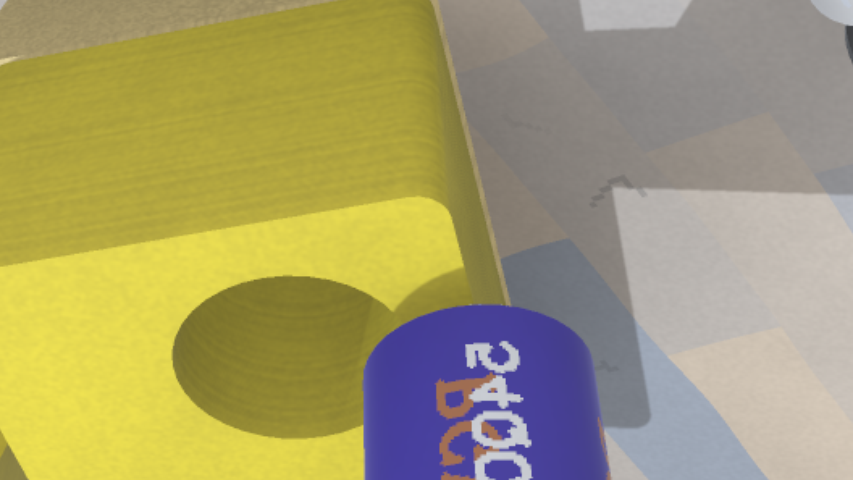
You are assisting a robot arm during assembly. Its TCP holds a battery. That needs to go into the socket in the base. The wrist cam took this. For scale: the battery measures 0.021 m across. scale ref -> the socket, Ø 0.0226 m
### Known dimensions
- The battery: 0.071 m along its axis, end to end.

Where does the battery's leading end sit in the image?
[478, 374]
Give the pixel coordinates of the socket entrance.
[293, 361]
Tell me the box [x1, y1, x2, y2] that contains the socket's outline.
[172, 276, 414, 438]
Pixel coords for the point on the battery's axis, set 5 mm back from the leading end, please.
[481, 420]
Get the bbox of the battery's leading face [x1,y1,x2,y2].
[363, 301, 593, 440]
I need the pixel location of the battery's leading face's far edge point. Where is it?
[475, 440]
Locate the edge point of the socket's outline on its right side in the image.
[414, 357]
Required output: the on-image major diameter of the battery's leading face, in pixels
230 px
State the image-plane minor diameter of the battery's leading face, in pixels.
139 px
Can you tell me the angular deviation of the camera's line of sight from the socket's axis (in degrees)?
49°
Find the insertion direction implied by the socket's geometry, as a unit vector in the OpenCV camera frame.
[0.00, -0.60, 0.80]
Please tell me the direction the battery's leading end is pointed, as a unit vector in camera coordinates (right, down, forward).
[0.00, -0.66, 0.75]
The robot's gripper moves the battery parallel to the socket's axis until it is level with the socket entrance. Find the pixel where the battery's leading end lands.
[475, 348]
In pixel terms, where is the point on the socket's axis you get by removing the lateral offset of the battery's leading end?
[292, 386]
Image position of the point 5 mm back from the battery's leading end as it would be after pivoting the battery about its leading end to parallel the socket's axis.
[482, 418]
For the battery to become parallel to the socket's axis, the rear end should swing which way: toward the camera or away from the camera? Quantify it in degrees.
toward, 4°
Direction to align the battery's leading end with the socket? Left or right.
left
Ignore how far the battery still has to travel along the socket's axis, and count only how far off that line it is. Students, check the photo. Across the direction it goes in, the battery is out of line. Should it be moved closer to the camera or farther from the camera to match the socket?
Farther
